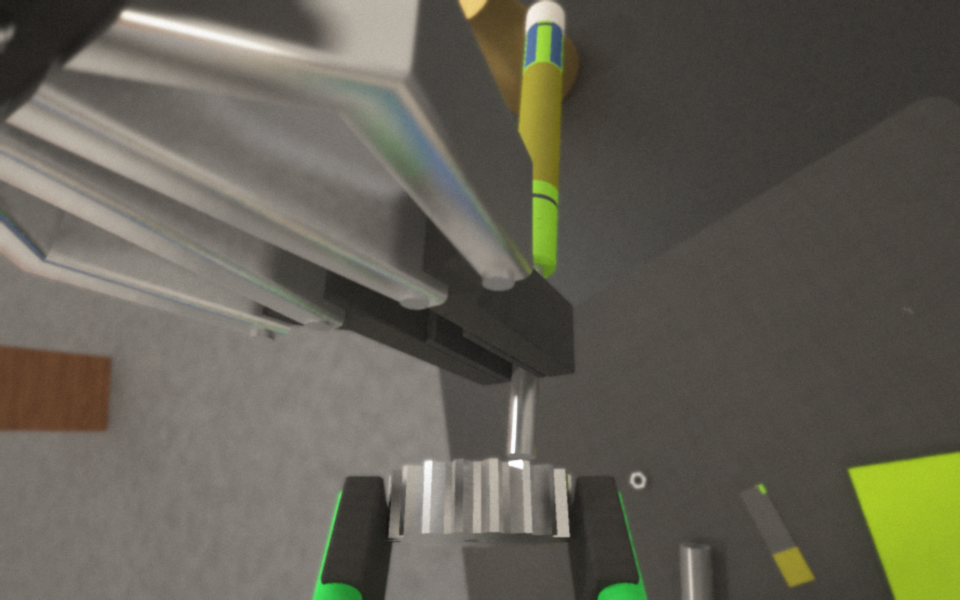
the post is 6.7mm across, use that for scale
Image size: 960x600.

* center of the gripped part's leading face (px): [480, 477]
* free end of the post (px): [521, 456]
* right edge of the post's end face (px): [535, 457]
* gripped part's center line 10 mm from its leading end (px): [480, 524]
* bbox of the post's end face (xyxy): [506, 453, 535, 459]
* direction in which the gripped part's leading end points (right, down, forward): [0.00, -0.89, 0.46]
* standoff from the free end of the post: 5.0 mm
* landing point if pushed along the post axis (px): [482, 454]
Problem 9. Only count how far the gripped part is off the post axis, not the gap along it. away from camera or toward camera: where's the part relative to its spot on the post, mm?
away from camera, 1.8 mm
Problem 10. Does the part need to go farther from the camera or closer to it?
Closer to the camera, by 1.8 mm.
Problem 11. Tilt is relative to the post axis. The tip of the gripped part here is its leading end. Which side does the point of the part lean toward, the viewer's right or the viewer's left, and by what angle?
The viewer's left, 5°
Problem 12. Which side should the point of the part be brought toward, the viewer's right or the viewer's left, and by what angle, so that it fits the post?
The viewer's right, 5°
